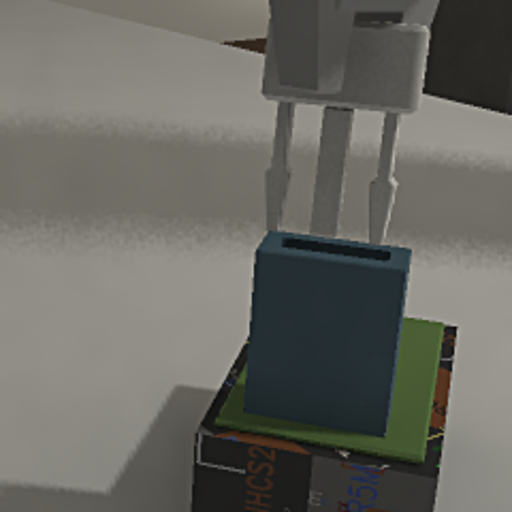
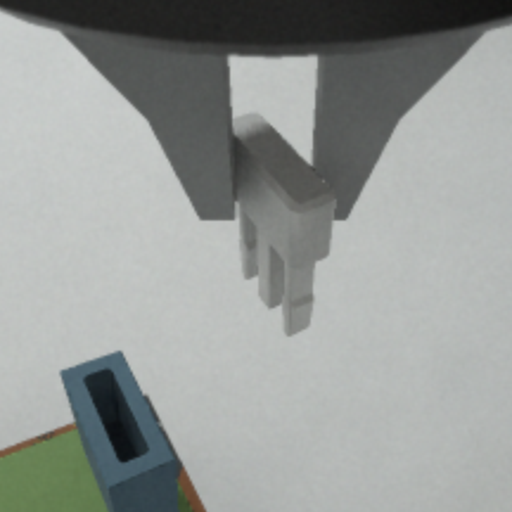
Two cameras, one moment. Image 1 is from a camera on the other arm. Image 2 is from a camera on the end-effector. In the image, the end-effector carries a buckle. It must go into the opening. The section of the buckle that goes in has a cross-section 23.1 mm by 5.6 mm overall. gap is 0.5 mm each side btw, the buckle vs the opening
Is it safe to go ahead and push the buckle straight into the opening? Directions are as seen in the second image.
Not yet. Tilt the buckle's upper end 7° right and 3° to the far side, pivoting on its tip. Shift the buckle 34.4 mm left and 19.0 mm to the near side. Then slide it straight in.
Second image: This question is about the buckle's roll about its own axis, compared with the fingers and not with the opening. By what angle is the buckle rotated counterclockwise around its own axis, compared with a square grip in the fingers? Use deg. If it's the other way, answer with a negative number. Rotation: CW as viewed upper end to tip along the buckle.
+30
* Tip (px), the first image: [324, 234]
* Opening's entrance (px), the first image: [334, 248]
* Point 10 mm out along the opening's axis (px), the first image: [338, 205]
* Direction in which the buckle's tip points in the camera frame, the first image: [-0.07, 0.97, 0.24]
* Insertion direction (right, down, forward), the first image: [-0.03, 0.93, 0.36]
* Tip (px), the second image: [274, 299]
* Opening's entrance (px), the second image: [115, 413]
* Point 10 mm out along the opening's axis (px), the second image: [109, 387]
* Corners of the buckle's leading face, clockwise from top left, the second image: [241, 273], [263, 264], [310, 326], [287, 337]
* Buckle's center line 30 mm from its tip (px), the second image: [275, 191]
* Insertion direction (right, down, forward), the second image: [-0.11, 0.62, 0.78]
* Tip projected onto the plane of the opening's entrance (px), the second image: [266, 345]
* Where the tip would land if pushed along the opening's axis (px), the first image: [316, 319]
